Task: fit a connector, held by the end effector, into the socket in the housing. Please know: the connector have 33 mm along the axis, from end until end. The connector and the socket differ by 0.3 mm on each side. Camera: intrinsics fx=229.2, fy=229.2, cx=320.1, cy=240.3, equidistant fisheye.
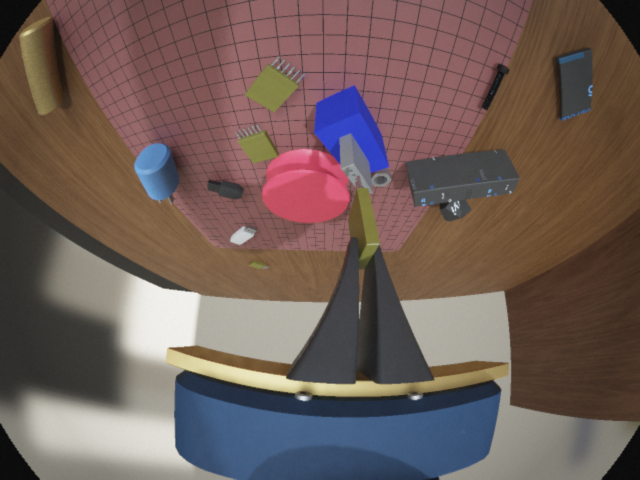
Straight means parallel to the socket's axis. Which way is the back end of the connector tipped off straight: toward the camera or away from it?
The back end is tipped toward the camera.
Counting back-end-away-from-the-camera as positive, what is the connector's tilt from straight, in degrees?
-3 degrees
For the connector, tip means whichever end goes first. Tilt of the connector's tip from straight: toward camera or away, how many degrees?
Away, 3°
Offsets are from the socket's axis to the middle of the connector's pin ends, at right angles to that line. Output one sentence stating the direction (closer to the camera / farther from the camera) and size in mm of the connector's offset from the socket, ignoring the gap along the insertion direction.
The connector is 7.9 mm closer to the camera.
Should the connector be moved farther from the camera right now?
Yes
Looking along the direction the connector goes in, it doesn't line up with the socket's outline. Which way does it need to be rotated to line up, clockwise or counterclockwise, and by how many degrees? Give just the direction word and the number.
counterclockwise 35
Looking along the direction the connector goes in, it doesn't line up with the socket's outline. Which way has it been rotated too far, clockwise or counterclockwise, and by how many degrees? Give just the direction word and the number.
clockwise 35
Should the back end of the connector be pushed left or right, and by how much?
Left, 5°
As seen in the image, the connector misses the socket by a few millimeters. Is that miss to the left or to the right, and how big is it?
To the left, 2.0 mm
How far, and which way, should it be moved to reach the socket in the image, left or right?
2.0 mm right
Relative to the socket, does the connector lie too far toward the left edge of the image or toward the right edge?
It lies too far toward the left edge.
